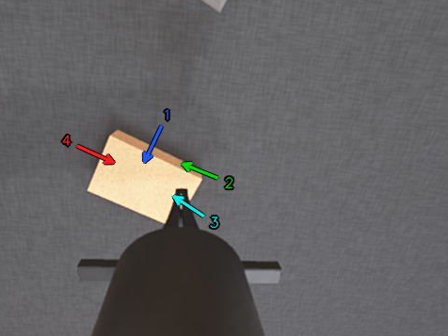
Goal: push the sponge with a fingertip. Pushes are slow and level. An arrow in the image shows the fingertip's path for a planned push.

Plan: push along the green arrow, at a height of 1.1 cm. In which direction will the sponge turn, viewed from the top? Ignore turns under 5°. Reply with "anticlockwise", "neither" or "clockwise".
anticlockwise
